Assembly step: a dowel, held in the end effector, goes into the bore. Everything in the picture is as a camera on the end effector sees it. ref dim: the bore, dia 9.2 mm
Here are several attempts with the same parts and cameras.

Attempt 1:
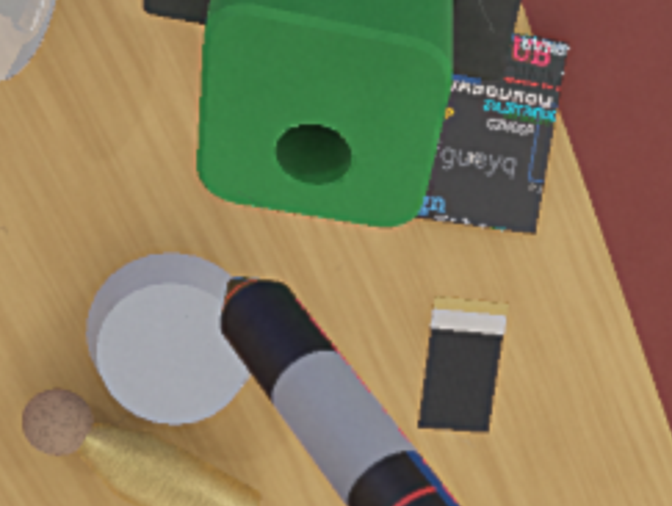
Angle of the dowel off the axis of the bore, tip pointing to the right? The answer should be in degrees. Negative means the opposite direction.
-32

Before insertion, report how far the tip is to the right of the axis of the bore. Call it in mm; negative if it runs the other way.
-7
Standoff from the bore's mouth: 23 mm

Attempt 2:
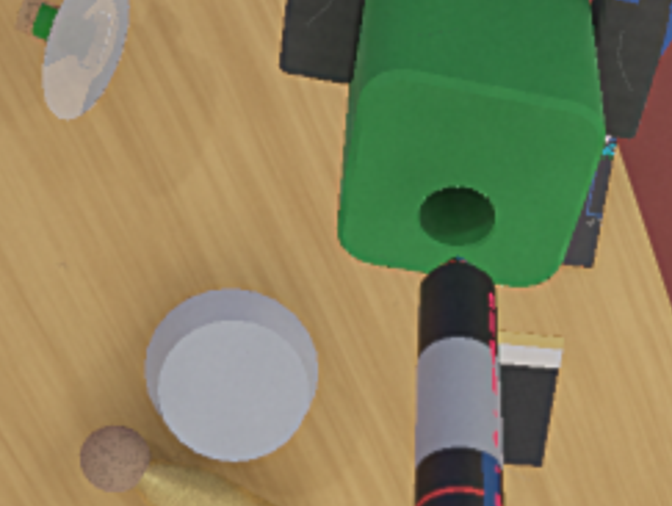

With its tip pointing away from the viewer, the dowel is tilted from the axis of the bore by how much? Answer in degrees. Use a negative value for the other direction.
2

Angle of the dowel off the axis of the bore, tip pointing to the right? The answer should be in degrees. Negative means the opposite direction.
0

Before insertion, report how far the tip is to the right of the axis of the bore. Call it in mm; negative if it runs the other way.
0

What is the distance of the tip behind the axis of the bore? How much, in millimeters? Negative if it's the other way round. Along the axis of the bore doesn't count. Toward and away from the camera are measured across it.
0
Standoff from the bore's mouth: 8 mm

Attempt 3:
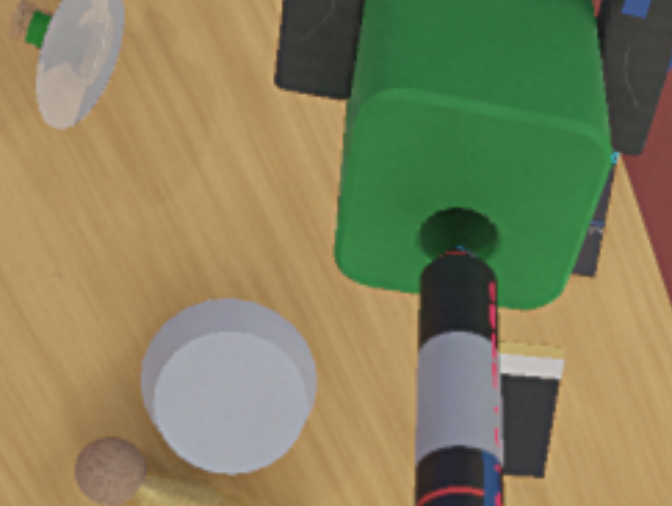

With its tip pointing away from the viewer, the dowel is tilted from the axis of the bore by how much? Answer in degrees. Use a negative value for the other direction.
0

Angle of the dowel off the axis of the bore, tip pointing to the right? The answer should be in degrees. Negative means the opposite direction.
0

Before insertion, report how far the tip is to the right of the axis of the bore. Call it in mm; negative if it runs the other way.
0

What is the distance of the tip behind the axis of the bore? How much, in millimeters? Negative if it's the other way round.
0
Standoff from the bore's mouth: 2 mm

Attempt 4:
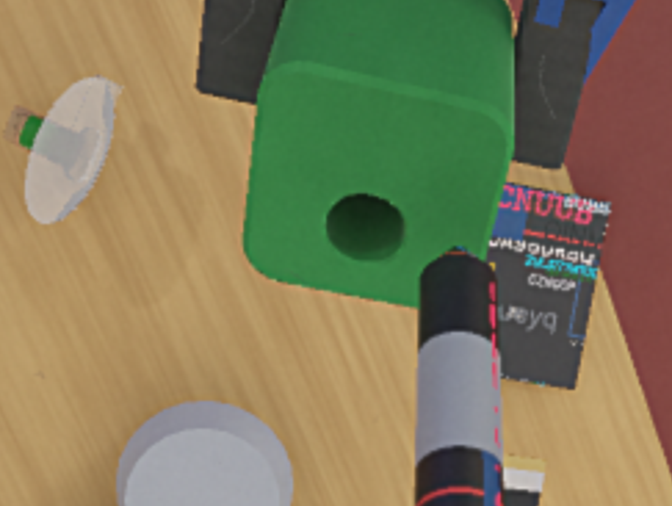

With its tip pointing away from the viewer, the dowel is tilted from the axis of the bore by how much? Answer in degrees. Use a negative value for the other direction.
-8

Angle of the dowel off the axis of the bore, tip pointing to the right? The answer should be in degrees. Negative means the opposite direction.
-3

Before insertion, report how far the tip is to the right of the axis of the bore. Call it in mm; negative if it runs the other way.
11
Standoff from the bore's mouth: 3 mm

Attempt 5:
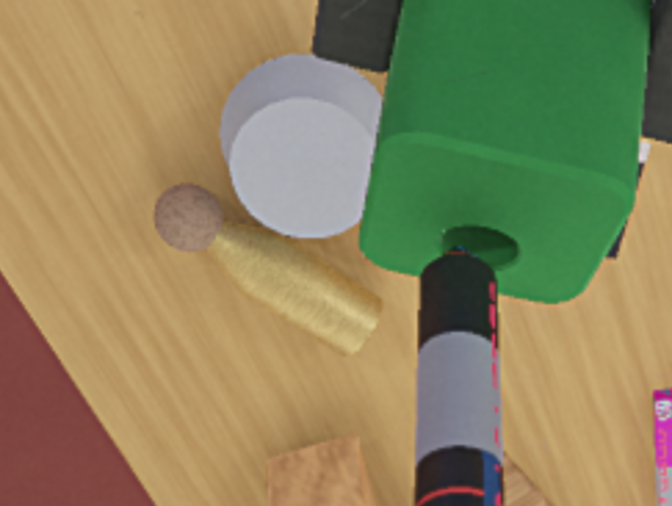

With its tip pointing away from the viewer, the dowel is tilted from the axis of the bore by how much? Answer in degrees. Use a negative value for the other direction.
17

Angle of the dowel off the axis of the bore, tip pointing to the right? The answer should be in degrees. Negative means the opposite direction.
-6

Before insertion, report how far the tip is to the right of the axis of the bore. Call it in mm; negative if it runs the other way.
-2

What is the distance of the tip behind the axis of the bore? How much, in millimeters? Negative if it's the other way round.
-1
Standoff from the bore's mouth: 1 mm

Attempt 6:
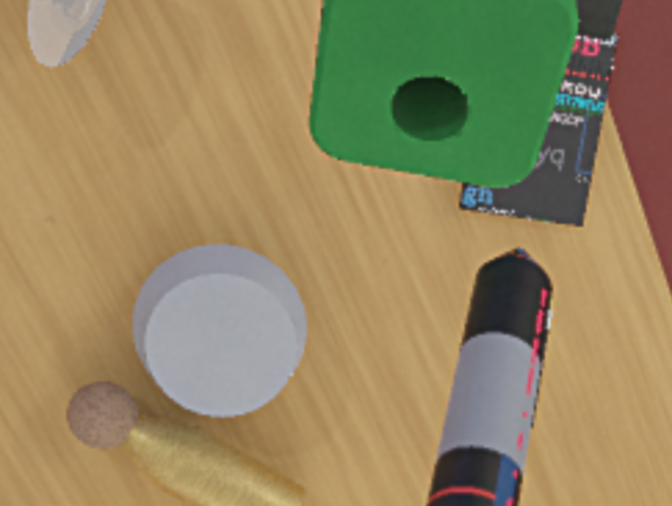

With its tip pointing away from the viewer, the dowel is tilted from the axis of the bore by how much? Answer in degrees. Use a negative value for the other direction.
0

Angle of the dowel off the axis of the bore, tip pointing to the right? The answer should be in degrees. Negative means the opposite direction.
9

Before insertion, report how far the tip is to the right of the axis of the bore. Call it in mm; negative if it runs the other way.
10

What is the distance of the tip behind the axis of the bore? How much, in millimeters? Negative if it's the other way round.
7
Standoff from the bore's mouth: 17 mm
